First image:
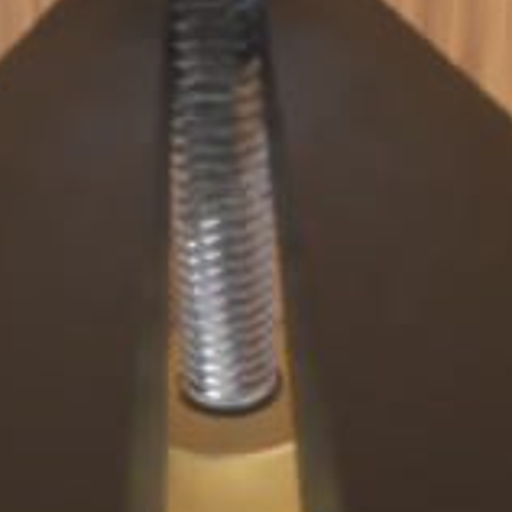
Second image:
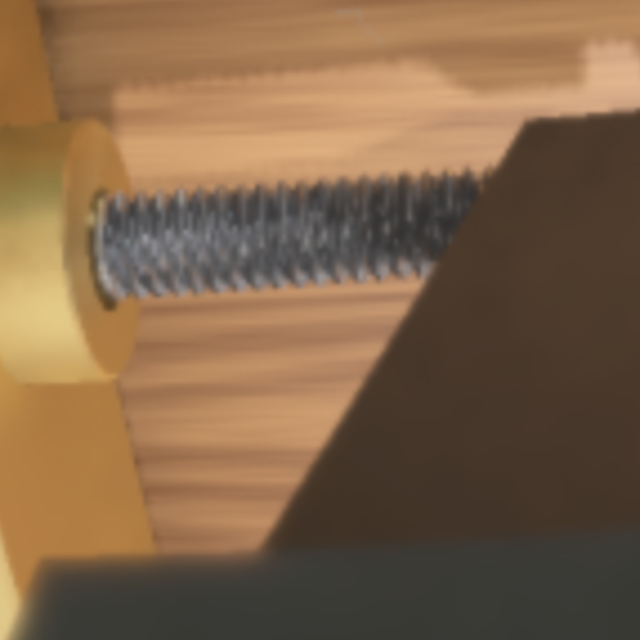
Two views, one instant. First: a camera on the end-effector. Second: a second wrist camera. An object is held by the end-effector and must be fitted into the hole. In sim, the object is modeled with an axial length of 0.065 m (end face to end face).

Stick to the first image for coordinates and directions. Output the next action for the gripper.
It's lined up and straight, so guide it straight in.
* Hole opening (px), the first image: (229, 384)
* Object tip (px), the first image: (228, 380)
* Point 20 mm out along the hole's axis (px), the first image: (223, 227)
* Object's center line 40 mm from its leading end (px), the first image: (216, 40)
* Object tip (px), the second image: (108, 246)
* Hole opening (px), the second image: (106, 249)
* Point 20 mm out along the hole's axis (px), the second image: (321, 234)
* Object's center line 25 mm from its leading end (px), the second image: (379, 227)
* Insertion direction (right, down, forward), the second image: [-0.99, 0.09, 0.05]
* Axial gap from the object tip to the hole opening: 0.2 mm
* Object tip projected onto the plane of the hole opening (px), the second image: (107, 246)
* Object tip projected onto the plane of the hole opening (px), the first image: (228, 381)
